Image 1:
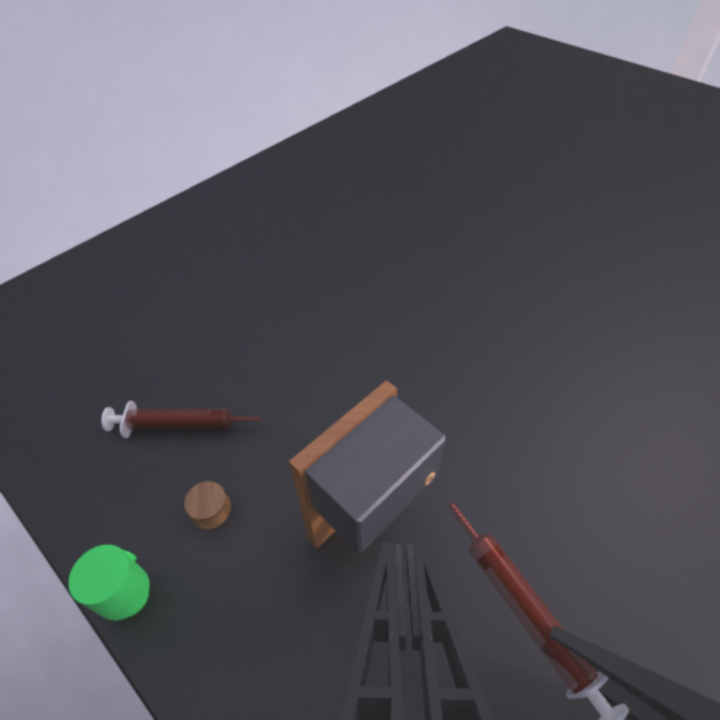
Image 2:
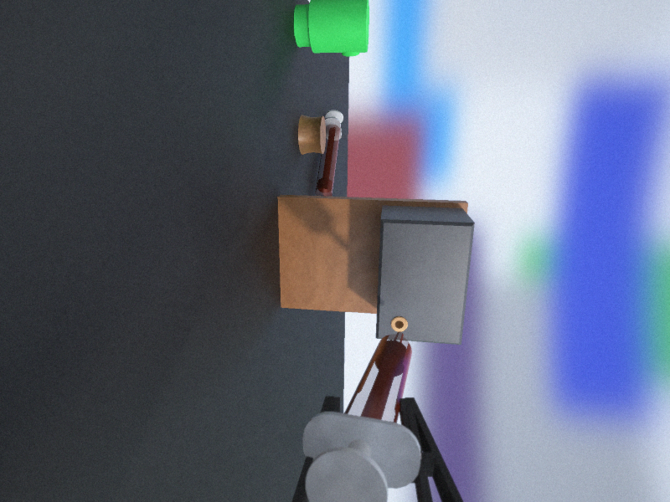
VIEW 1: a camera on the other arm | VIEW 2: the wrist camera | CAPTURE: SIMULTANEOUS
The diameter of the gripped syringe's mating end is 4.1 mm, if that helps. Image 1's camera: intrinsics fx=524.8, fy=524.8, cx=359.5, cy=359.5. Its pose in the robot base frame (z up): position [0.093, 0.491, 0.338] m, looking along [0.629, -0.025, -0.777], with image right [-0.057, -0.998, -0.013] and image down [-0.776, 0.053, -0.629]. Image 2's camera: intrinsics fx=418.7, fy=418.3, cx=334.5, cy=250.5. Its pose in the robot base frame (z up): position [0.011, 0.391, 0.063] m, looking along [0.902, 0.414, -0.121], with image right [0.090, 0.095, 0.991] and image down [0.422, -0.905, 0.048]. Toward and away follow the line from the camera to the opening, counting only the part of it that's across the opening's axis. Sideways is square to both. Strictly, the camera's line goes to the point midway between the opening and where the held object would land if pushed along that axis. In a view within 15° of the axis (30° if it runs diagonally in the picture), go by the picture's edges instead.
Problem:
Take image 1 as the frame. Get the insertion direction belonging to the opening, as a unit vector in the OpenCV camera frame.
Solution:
[-0.71, -0.55, 0.45]
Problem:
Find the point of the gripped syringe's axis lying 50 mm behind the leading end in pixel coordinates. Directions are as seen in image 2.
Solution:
(386, 374)
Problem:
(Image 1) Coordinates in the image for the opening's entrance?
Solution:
(430, 479)
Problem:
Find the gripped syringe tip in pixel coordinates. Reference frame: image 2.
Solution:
(400, 334)
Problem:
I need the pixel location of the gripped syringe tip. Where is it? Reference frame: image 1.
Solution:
(450, 504)
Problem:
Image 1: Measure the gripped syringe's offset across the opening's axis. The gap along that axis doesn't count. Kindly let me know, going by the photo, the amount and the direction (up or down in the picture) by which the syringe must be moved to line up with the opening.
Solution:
Up, 3.1 mm
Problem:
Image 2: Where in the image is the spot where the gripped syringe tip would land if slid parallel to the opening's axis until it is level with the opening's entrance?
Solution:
(399, 318)
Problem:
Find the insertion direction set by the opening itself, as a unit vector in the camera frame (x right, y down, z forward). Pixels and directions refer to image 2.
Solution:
[0.13, -0.28, 0.95]
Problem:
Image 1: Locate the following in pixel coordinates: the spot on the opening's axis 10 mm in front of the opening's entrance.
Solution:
(444, 491)
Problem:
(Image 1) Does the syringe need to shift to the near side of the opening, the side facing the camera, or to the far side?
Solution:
far
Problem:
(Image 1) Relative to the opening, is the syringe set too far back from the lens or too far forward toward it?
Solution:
Too far forward toward the lens, 1.2 mm.
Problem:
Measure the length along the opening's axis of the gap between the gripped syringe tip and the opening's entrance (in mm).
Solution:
17.1 mm
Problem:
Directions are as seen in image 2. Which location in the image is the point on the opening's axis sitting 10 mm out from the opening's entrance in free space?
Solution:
(399, 334)
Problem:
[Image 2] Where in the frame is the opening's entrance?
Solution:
(399, 324)
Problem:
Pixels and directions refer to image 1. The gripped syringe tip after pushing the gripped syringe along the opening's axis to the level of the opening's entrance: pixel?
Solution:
(426, 483)
